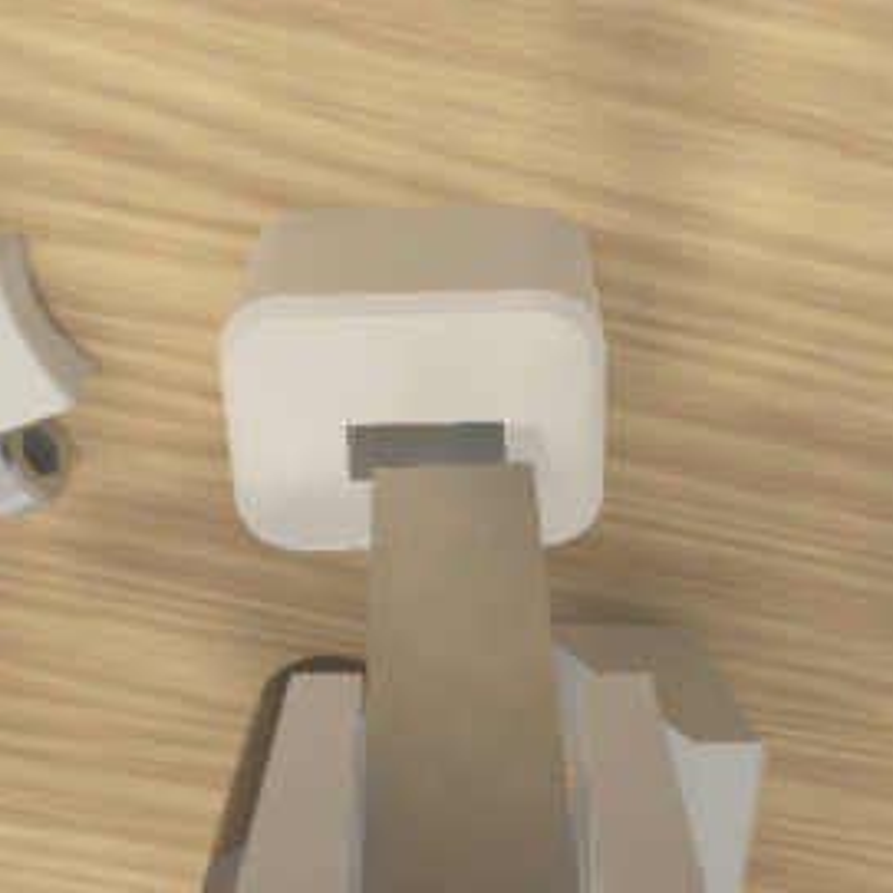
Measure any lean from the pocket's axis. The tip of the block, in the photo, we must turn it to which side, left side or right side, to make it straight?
right
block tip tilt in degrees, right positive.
-3
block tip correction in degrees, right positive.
3
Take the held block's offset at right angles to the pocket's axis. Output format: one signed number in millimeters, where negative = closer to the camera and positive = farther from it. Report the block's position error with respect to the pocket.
-1.8
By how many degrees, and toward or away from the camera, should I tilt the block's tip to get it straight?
16 degrees, away from the camera.
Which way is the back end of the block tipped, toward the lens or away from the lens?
Away from the lens
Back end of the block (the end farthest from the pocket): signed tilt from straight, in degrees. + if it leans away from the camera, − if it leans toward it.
16°
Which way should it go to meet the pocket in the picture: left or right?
Left
